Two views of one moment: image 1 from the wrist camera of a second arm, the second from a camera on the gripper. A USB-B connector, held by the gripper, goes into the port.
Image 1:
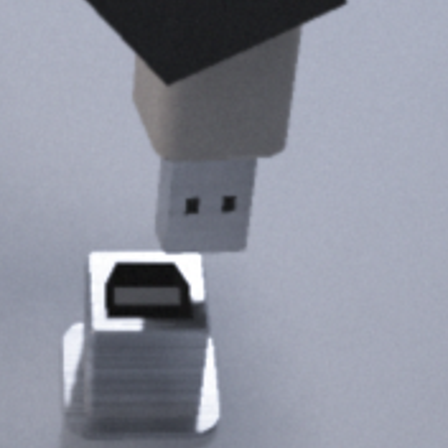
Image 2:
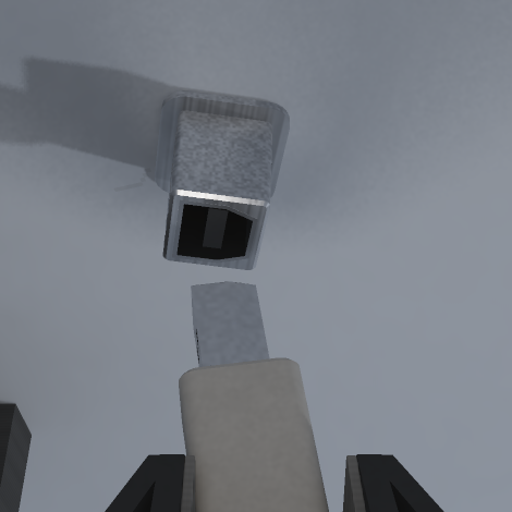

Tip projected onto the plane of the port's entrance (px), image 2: (225, 261)
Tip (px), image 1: (196, 233)
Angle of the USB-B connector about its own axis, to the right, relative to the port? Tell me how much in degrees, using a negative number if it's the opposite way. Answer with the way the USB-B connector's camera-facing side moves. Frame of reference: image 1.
8
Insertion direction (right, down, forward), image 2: [0.04, -0.84, 0.54]
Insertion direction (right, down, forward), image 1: [-0.11, 0.71, 0.69]
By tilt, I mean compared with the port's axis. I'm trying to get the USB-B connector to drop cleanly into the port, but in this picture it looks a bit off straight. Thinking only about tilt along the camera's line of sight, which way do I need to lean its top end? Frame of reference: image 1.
Toward the camera
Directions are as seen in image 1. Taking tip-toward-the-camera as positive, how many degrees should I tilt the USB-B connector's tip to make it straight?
-11 degrees
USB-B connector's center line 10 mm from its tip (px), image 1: (205, 145)
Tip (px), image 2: (223, 301)
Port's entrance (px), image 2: (214, 234)
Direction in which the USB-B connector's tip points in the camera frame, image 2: [-0.14, -0.85, 0.50]
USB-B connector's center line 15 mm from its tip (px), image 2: (242, 414)
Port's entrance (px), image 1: (147, 290)
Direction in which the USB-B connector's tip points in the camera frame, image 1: [-0.11, 0.83, 0.55]
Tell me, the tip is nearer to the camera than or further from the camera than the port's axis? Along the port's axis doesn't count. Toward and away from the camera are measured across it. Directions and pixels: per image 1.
Further
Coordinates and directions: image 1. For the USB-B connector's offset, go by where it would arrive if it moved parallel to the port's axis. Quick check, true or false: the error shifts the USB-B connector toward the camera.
False
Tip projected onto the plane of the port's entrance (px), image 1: (191, 276)
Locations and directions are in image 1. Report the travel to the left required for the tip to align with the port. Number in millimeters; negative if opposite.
4.2
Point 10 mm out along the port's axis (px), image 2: (210, 303)
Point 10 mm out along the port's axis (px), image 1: (154, 217)
